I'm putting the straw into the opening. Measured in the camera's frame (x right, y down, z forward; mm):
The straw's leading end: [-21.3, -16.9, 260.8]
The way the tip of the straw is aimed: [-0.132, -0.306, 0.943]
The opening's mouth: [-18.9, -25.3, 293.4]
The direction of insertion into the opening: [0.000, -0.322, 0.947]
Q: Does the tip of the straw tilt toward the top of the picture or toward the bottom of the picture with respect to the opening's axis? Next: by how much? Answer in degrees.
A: Down, 1°
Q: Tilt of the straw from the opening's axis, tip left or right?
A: Left
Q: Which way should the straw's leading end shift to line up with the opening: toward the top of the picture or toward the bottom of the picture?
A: Down
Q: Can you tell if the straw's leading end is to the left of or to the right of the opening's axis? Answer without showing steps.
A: Left
